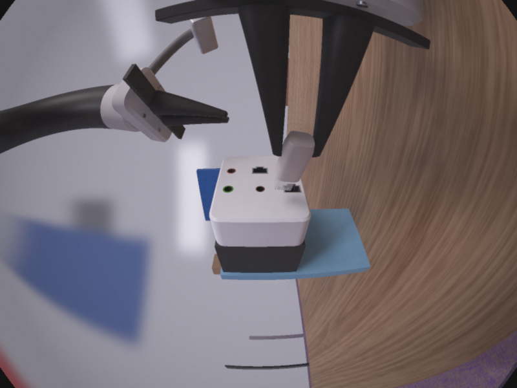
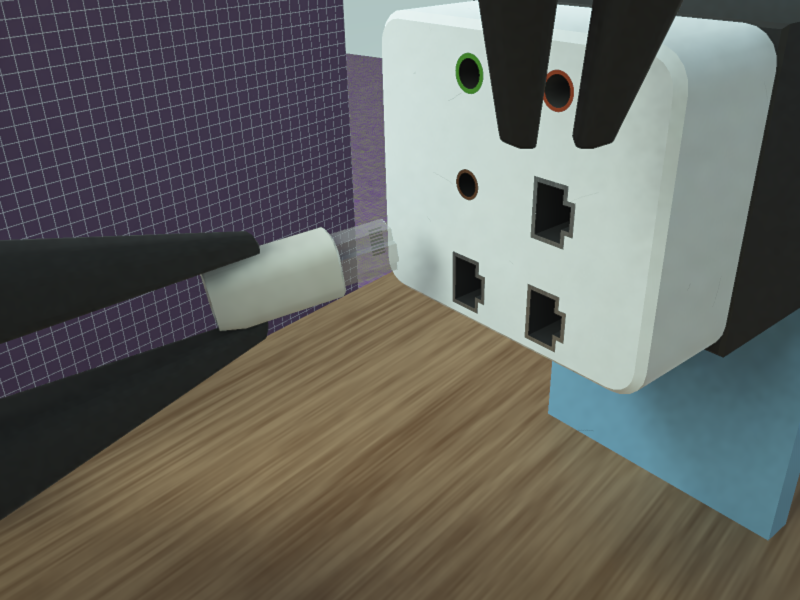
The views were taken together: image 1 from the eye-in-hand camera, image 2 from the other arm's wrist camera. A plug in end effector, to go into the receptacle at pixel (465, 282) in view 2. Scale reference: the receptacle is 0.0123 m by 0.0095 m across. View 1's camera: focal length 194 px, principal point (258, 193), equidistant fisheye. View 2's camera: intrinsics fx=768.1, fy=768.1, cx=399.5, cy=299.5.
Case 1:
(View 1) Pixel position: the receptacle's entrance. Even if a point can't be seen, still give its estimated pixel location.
(292, 188)

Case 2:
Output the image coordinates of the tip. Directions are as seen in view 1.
(282, 186)

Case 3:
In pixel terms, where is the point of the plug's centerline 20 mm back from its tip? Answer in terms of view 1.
(289, 169)

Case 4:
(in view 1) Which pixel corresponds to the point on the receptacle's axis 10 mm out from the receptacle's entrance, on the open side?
(293, 179)

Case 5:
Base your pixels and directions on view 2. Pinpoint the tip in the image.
(390, 243)

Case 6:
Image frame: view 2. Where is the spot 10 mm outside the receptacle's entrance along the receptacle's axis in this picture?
(436, 294)

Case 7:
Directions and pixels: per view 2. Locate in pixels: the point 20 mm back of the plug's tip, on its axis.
(315, 267)

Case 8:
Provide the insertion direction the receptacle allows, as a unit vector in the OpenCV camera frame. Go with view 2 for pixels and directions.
[0.77, -0.31, 0.56]

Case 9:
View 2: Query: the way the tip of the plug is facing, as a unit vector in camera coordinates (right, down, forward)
[0.91, -0.31, 0.27]

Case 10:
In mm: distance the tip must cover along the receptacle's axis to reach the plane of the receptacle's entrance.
13.7 mm

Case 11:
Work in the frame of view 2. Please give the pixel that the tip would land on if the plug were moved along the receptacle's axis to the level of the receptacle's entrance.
(431, 229)

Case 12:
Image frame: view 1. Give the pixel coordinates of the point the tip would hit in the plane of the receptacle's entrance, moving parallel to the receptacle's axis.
(280, 200)

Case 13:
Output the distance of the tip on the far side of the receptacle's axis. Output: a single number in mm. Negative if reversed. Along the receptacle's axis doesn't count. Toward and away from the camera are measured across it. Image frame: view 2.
5.7

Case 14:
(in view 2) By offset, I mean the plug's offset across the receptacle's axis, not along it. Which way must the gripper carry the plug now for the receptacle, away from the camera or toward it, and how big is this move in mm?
Toward the camera, 5.7 mm.

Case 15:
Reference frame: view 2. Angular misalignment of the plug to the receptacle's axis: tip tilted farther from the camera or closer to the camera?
Closer

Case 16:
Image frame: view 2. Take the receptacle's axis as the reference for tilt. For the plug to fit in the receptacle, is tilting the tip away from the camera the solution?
Yes
